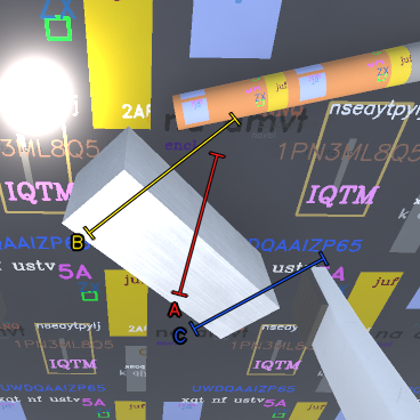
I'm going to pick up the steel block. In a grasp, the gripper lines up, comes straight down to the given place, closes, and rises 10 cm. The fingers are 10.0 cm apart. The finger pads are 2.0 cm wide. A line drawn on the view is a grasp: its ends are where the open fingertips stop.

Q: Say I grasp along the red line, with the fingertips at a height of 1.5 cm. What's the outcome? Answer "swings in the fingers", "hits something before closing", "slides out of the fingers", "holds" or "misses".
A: swings in the fingers
